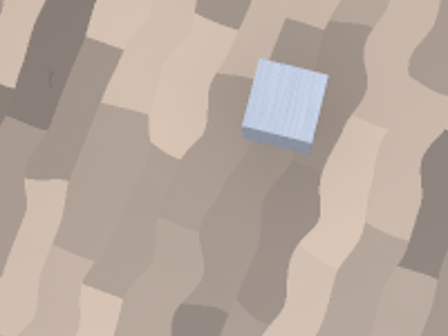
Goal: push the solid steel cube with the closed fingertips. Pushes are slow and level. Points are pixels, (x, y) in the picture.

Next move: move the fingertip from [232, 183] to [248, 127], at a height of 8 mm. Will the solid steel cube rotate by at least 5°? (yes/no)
yes
